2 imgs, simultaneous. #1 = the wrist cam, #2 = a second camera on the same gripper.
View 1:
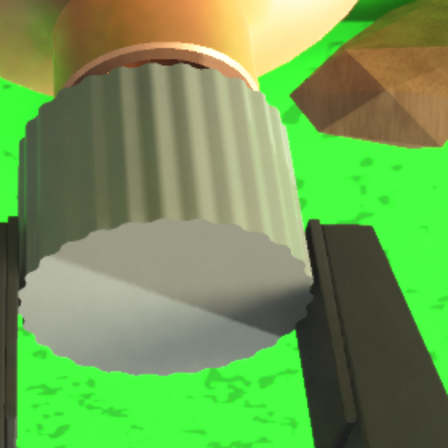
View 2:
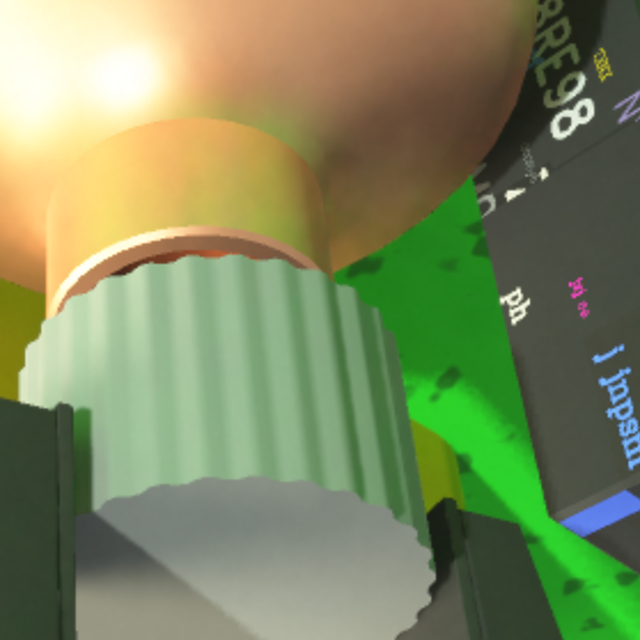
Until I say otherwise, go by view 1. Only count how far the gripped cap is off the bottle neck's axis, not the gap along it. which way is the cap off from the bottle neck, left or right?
left

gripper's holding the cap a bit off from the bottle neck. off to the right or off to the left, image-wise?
to the left
